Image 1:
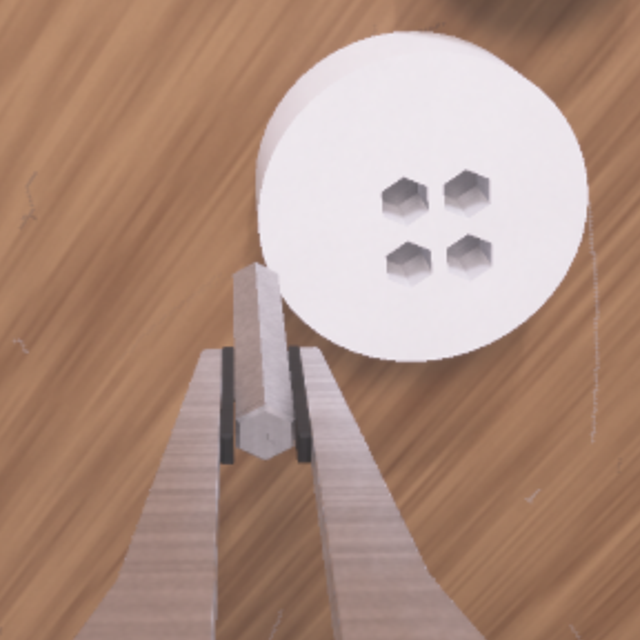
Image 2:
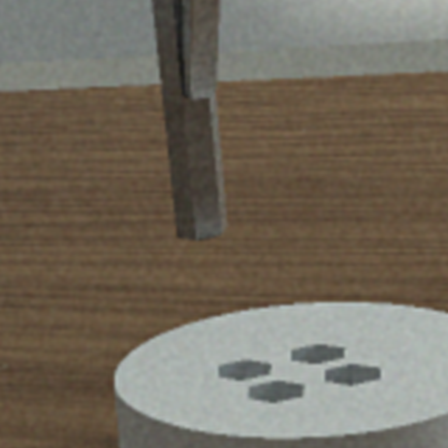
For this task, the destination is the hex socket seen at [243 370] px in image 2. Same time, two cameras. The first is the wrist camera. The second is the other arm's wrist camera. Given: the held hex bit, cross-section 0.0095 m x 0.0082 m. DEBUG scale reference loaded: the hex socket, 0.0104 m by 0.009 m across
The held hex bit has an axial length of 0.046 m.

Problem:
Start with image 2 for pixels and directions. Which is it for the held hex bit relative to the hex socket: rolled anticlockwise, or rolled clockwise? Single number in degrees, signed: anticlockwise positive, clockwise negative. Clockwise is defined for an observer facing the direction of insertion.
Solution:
-6

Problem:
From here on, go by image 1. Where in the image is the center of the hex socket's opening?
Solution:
(409, 264)

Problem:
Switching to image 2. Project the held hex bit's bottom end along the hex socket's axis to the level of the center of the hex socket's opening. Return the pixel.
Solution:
(206, 315)

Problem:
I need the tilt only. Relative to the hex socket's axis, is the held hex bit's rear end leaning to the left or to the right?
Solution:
left

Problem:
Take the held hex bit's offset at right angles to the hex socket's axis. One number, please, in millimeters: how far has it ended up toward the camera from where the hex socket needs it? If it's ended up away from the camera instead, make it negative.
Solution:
-30.7 mm

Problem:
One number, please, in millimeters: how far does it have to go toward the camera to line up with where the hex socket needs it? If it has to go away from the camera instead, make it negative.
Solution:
+30.7 mm

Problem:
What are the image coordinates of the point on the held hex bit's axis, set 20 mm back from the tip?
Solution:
(191, 123)

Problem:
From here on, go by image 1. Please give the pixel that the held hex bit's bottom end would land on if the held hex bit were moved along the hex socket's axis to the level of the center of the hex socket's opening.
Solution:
(253, 251)

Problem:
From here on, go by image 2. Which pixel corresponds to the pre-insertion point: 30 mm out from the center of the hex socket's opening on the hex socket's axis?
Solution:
(235, 192)

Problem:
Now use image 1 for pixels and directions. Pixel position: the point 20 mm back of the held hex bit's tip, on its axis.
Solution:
(259, 339)

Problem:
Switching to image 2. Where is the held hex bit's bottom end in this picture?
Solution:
(202, 234)

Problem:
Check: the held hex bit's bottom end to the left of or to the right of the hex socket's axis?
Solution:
left

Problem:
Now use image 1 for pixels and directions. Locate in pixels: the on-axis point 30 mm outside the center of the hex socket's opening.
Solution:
(440, 334)

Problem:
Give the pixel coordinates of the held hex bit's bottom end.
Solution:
(255, 284)

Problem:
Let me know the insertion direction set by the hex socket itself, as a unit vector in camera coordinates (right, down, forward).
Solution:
[-0.02, -0.36, 0.93]

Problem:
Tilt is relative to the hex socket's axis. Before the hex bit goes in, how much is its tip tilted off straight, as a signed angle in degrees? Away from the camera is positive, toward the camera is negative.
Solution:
-2°

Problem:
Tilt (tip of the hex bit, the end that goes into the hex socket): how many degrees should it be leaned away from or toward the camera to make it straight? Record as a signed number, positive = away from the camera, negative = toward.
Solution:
2°
